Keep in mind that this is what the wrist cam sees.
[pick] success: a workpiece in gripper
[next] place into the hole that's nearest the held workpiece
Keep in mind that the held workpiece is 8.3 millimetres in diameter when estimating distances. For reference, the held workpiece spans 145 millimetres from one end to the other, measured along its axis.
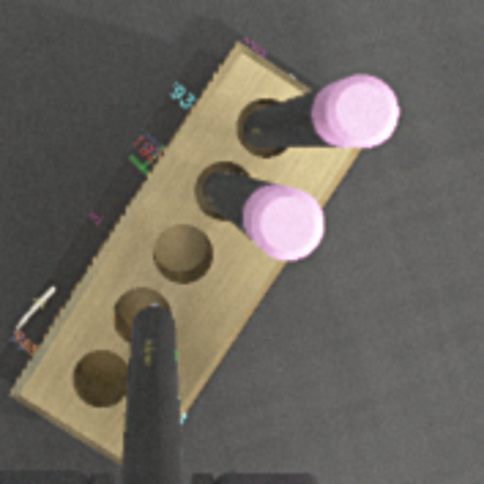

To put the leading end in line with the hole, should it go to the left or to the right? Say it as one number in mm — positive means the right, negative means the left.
-2.4

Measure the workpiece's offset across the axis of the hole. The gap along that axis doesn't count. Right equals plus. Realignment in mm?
-2.4 mm

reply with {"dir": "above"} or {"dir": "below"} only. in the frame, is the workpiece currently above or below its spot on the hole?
{"dir": "above"}

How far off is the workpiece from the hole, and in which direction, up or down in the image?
3.6 mm up

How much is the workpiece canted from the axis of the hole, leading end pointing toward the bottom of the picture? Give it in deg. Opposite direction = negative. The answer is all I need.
-7

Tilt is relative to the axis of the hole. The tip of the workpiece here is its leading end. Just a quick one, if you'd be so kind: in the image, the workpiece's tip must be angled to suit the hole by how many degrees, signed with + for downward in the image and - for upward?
+7°

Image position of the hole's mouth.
x=142, y=317

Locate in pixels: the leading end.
x=153, y=305

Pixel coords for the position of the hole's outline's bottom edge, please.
x=142, y=346

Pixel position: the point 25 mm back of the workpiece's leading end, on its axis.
x=153, y=338

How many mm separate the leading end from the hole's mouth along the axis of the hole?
Unclear from nearly end-on: roughly 0 to 17 mm. A side view would settle it.

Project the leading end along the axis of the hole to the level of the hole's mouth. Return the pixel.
x=153, y=300
